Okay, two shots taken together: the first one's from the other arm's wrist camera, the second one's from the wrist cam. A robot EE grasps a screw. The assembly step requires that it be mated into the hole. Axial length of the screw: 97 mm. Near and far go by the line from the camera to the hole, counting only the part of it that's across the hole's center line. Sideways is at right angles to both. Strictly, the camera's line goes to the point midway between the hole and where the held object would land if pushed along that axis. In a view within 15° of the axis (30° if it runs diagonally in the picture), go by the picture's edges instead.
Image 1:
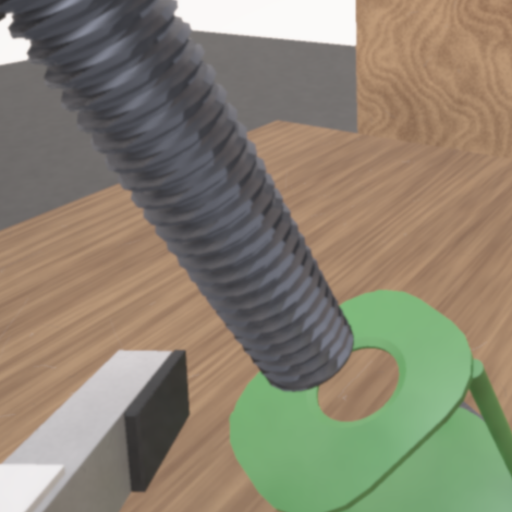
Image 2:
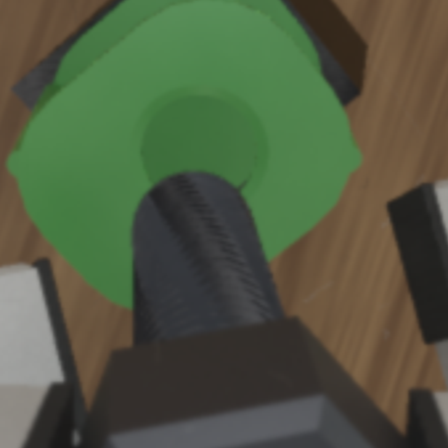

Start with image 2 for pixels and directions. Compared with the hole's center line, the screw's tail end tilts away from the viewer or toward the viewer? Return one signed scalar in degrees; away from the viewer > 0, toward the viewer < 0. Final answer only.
-1
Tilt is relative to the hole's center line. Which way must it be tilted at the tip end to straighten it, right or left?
right
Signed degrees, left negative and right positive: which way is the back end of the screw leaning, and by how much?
+3°
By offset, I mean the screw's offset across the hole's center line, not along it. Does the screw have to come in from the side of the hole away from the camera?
Yes
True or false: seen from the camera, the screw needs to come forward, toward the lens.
True
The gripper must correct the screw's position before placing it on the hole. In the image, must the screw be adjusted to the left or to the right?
To the right
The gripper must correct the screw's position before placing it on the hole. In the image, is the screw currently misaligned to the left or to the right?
To the left
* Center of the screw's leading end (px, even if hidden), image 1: (309, 352)
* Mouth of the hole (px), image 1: (355, 380)
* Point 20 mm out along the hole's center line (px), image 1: (317, 325)
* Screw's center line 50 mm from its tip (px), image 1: (175, 141)
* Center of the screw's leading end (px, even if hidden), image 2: (193, 227)
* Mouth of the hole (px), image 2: (199, 153)
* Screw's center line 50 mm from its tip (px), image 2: (213, 355)
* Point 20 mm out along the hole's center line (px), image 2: (199, 188)
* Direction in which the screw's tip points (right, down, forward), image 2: [-0.12, -0.35, 0.93]
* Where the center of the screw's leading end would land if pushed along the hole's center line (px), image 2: (193, 189)
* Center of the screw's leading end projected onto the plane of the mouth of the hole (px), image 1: (348, 405)
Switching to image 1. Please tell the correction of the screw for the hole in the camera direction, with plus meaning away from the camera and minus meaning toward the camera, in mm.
+4.9 mm
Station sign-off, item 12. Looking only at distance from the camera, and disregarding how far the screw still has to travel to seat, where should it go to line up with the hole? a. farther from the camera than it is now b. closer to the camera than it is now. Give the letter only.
a
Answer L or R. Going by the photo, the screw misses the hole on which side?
L
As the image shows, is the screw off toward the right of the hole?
No
